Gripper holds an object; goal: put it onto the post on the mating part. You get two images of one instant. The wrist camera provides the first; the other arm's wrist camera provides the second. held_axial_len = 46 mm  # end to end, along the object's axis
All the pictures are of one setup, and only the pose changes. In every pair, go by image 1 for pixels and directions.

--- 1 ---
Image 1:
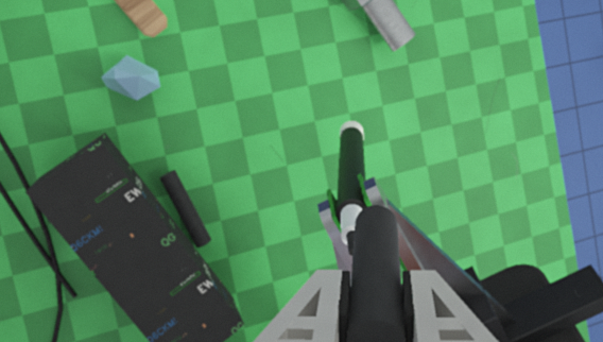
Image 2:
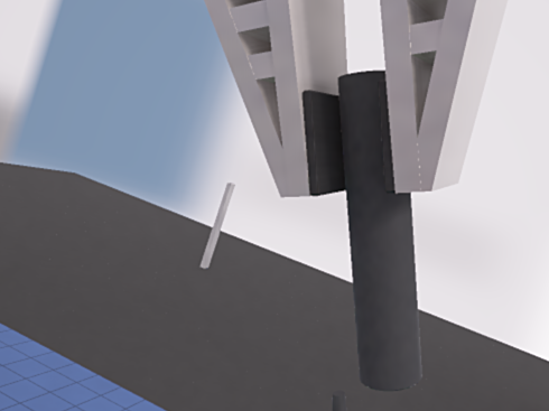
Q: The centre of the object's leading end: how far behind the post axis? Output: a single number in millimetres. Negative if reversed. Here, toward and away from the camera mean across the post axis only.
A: -6.8
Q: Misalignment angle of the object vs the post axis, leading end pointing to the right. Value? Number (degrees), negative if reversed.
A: 2
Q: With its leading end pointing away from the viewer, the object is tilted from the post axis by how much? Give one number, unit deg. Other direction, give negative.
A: -1
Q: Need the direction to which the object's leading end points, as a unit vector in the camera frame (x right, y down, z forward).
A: [0.01, -0.25, 0.97]
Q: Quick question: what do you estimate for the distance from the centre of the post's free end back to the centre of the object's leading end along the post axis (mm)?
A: 0.4 mm

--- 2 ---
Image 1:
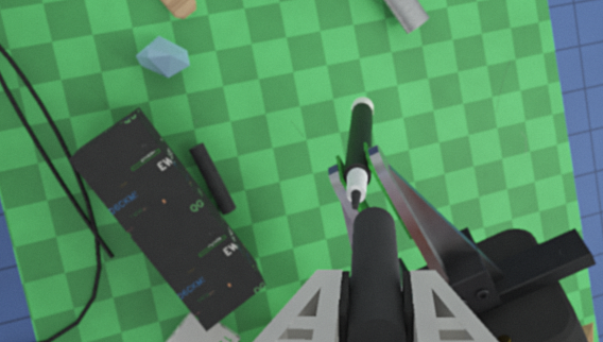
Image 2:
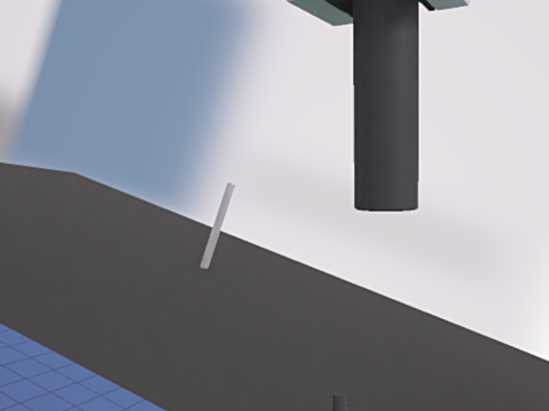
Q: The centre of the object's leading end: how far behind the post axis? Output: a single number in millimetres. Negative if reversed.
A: -7.3
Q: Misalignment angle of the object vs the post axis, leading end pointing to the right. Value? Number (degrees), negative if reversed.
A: -1
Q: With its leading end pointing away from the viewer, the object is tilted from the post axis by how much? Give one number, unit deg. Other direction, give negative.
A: 1
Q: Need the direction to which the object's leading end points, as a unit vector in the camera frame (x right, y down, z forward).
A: [0.00, -0.23, 0.97]
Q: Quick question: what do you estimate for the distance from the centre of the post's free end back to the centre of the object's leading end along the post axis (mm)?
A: 26.6 mm
